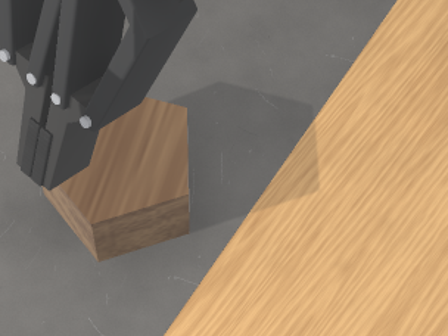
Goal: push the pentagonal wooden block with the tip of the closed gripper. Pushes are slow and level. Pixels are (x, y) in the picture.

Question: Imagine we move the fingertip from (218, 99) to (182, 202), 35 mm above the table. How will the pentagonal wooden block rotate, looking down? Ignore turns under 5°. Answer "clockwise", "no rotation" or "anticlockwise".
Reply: clockwise
